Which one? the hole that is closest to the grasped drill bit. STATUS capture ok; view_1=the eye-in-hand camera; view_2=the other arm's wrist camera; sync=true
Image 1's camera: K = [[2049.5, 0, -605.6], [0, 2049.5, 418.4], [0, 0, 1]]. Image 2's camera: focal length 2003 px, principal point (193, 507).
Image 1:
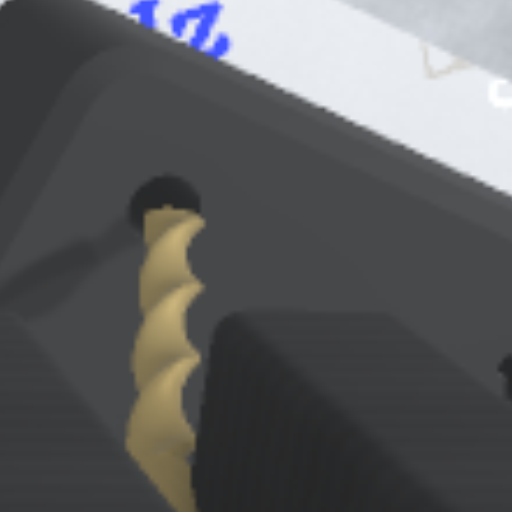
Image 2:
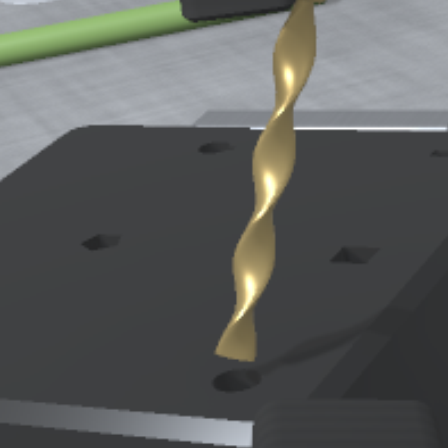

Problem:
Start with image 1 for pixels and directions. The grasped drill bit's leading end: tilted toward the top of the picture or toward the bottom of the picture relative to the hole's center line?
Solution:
up
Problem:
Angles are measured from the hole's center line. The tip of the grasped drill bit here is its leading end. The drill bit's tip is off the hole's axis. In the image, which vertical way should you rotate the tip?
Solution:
Down
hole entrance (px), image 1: (163, 209)
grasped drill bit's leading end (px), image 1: (174, 220)
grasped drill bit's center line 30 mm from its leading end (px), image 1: (161, 458)
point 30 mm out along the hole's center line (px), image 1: (351, 370)
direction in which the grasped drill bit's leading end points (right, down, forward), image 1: [0.33, -0.50, 0.80]
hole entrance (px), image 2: (237, 380)
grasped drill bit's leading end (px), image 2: (235, 356)
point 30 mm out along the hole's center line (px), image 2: (191, 61)
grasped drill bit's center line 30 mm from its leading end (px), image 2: (300, 25)
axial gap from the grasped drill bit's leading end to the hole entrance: 2 mm
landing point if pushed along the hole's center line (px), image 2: (238, 380)
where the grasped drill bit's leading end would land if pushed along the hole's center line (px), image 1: (162, 209)
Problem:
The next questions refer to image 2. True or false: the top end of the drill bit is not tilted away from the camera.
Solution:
False
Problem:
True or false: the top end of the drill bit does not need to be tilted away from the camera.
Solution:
True
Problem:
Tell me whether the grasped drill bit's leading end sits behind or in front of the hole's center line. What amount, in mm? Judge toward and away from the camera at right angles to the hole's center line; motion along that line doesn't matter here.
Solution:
0 mm
